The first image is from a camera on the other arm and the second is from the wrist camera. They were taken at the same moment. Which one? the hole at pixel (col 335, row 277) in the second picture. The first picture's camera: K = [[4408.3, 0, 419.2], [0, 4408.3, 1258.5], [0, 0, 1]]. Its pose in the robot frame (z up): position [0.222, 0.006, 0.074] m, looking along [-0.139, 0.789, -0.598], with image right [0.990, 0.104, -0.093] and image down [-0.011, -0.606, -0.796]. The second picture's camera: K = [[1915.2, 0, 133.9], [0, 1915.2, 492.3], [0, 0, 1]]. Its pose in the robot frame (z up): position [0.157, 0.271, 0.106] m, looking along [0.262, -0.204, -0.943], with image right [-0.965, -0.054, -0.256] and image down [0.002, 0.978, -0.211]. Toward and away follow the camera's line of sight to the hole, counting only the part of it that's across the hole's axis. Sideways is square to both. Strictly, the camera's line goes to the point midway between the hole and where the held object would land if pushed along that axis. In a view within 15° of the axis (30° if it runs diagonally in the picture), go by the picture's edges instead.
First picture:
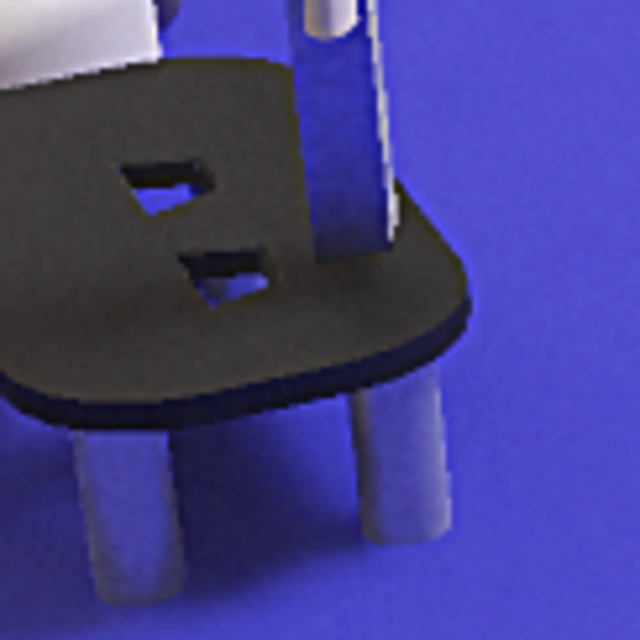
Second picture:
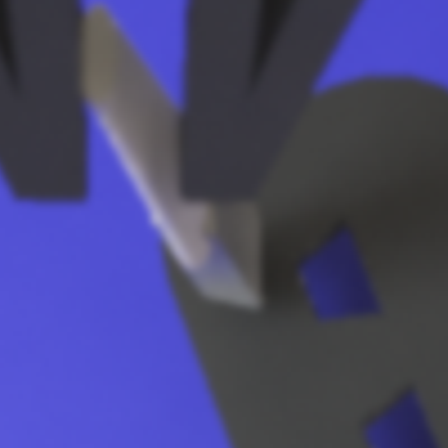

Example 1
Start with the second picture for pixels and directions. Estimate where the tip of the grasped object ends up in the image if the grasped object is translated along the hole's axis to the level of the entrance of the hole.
(238, 272)
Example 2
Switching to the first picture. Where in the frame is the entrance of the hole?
(231, 269)
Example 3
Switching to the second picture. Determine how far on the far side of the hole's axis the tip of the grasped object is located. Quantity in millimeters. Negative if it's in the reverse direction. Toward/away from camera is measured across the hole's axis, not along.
+4.1
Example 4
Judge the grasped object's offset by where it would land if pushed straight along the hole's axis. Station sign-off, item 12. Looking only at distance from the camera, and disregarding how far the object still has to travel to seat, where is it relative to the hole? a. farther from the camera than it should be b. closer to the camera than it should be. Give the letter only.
a
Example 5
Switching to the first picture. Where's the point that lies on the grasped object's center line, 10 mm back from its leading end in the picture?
(337, 57)
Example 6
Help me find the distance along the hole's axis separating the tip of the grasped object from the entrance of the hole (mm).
1.9 mm
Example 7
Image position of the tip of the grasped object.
(357, 235)
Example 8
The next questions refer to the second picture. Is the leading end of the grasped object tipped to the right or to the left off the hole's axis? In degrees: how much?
0 degrees
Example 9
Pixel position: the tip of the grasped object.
(233, 264)
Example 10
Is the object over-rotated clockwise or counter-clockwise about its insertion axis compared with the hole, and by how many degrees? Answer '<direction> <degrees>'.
clockwise 19
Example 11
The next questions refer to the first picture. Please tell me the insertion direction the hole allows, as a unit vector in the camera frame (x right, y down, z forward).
[0.09, 0.80, 0.60]
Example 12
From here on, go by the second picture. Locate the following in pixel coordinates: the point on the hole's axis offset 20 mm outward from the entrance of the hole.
(284, 176)
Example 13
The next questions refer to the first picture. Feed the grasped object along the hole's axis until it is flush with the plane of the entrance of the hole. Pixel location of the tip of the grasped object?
(360, 268)
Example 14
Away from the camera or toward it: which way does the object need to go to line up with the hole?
away
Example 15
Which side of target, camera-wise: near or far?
Near.
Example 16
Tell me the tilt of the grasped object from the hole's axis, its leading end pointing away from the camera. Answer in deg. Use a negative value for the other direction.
0
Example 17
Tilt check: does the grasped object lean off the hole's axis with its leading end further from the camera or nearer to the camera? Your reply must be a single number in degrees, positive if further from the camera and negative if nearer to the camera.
0
